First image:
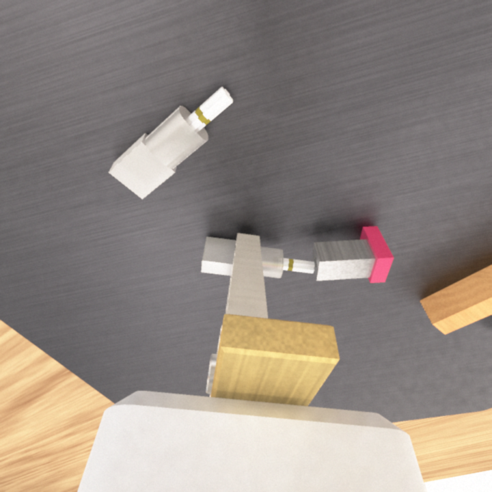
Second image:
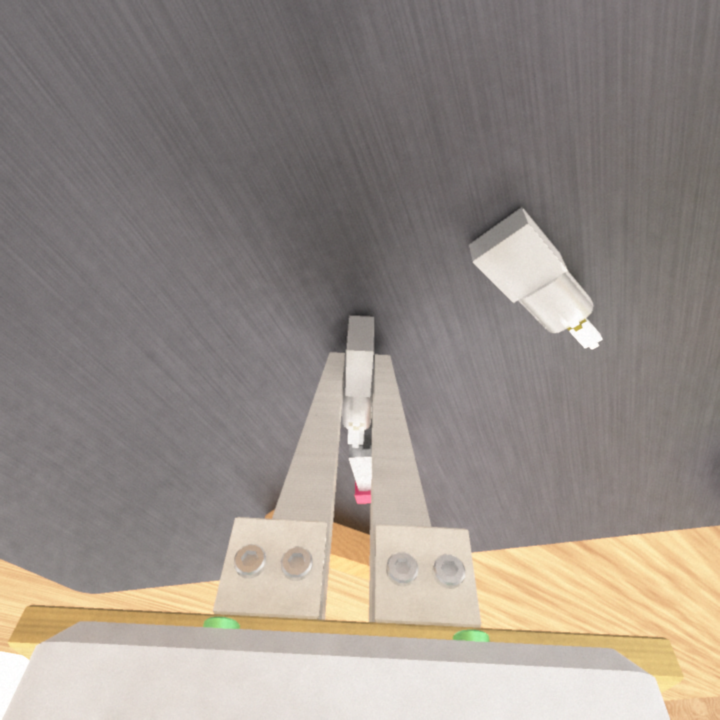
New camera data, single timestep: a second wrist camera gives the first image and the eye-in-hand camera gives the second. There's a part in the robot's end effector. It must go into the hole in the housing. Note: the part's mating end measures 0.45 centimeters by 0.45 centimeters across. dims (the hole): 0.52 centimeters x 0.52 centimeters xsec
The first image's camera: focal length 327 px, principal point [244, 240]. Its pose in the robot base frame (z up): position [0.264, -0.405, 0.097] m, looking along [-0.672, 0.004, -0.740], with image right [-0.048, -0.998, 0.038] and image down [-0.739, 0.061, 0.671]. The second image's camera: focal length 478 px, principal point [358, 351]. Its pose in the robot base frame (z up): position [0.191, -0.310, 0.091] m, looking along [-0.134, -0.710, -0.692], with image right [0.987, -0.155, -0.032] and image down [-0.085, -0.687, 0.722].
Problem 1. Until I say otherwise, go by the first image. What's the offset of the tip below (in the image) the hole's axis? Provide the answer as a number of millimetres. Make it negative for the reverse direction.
2.3
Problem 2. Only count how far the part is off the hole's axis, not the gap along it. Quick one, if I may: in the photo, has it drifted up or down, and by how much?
Down, 2.3 mm
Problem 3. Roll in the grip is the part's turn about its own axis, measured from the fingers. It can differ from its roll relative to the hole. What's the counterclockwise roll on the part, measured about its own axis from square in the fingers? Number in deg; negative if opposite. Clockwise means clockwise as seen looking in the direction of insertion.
0.0
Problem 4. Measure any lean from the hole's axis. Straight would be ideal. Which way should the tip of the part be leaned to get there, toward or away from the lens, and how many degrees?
Toward the lens, 5.1°
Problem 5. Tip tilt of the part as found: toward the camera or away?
As found, the tip is tilted 5.1° away from the camera.
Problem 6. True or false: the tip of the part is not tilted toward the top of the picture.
True
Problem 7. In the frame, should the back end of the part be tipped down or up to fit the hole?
down
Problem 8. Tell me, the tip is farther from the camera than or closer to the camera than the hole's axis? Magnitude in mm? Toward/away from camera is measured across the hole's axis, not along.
2.3 mm farther
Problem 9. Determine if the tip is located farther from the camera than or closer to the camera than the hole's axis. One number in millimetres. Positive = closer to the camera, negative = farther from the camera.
-2.3
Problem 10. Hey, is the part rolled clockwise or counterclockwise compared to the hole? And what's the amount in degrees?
0.0 degrees
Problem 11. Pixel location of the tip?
[313, 267]
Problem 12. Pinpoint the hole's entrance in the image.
[315, 261]
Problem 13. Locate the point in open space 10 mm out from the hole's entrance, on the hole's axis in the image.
[289, 263]
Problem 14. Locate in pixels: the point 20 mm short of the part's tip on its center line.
[262, 261]
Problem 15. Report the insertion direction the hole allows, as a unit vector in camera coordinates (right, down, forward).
[1.00, -0.06, 0.00]
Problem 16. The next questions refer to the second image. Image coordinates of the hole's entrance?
[366, 442]
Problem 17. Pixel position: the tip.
[355, 441]
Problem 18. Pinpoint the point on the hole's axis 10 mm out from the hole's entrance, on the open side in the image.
[361, 422]
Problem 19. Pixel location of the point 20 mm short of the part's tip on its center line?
[357, 396]
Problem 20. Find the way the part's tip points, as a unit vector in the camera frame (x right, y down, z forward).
[-0.03, 0.74, 0.67]
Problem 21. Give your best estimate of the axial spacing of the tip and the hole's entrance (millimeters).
0.6
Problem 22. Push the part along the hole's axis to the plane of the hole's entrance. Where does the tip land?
[355, 443]
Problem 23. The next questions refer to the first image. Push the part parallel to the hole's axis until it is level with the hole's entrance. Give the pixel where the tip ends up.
[314, 267]
